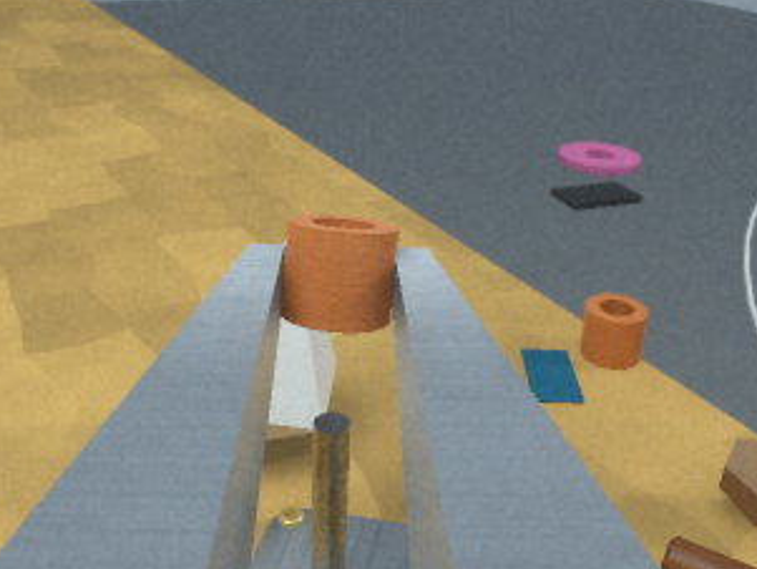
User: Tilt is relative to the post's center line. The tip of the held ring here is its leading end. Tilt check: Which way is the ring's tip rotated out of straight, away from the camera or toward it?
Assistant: The tip is rotated 15° toward the camera.

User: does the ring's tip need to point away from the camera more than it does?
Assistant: yes

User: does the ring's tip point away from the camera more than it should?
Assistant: no

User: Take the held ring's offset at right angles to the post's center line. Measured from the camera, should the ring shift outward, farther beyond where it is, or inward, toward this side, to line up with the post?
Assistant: Inward

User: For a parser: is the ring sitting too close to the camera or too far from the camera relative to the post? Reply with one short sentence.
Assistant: It is too far from the camera.

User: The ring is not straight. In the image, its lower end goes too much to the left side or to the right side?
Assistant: left
